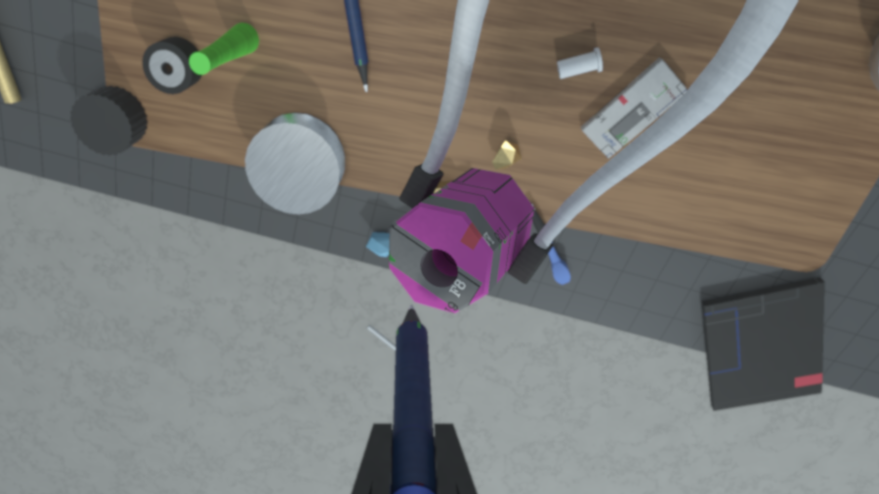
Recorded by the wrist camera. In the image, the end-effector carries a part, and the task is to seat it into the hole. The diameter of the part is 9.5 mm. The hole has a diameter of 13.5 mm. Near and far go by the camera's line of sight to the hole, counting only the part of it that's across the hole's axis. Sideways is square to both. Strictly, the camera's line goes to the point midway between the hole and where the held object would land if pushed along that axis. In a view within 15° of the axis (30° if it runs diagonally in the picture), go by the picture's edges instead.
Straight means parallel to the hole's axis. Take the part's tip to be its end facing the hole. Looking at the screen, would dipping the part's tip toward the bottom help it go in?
Yes

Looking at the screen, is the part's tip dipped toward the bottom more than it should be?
No

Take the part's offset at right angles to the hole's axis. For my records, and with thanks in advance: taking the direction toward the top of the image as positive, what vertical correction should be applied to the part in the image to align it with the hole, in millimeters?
+2.6 mm

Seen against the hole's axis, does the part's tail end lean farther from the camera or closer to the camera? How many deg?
closer, 18 degrees

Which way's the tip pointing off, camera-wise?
Away from the camera.

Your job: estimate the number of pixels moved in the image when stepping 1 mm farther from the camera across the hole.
2.6

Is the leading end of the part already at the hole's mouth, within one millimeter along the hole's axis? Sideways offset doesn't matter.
no

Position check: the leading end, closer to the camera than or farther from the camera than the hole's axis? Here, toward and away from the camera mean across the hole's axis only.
farther

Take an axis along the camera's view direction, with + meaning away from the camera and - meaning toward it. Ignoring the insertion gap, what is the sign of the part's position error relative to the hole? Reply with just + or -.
+

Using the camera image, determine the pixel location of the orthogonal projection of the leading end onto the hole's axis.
(425, 280)

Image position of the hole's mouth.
(438, 268)

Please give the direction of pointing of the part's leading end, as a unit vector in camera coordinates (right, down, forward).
[0.00, -0.45, 0.89]

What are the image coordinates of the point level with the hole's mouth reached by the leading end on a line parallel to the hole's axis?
(424, 292)

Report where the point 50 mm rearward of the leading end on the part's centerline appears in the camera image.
(412, 401)

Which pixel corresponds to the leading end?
(411, 305)
